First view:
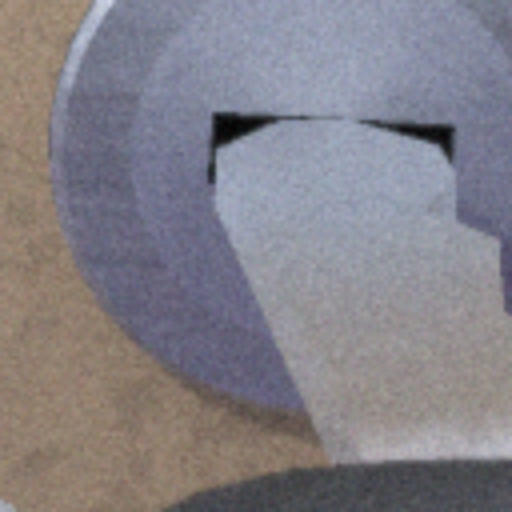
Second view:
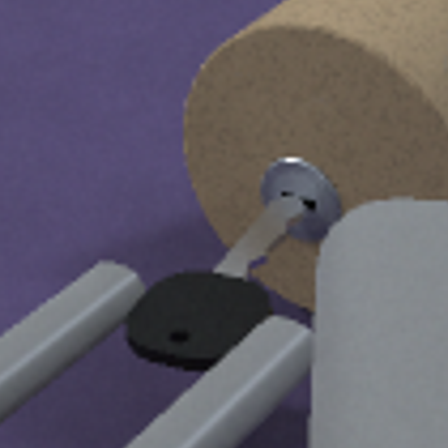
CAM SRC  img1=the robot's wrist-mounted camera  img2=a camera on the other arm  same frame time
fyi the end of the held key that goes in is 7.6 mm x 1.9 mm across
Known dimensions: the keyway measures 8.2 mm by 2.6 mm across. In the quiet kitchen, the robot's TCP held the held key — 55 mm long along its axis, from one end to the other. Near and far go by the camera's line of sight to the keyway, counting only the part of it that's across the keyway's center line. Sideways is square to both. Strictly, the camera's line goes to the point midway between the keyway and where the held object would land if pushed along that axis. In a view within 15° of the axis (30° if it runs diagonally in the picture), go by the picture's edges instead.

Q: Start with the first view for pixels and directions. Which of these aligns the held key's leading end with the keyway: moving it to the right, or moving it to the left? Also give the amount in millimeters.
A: 0 mm
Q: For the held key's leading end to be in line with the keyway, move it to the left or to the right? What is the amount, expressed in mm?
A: 0 mm
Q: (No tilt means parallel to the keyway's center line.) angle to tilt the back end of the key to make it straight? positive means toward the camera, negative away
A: +4°
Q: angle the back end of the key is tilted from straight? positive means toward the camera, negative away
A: -4°
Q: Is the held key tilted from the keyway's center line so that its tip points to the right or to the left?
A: Left
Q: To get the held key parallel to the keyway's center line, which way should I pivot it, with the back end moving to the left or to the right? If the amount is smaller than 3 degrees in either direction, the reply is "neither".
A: Left
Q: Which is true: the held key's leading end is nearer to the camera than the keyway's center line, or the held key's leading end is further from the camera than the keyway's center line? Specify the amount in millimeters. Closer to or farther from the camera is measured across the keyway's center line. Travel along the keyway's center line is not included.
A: Nearer, 1 mm
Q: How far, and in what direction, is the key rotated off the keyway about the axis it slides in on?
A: 3 degrees counterclockwise
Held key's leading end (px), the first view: (313, 146)
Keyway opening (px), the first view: (331, 154)
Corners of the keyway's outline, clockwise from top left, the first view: (212, 111), (455, 124), (449, 197), (207, 183)
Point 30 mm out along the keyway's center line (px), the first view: (429, 457)
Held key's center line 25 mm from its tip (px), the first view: (467, 430)
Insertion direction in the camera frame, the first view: [0.02, -0.20, 0.98]
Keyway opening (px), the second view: (298, 201)
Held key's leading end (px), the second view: (295, 200)
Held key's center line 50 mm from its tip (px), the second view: (181, 341)
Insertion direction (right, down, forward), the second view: [0.51, -0.33, 0.79]
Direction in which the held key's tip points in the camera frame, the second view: [0.43, -0.39, 0.82]
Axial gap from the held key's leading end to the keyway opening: 0 mm
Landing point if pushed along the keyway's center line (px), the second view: (296, 199)
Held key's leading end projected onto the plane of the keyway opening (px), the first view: (312, 144)
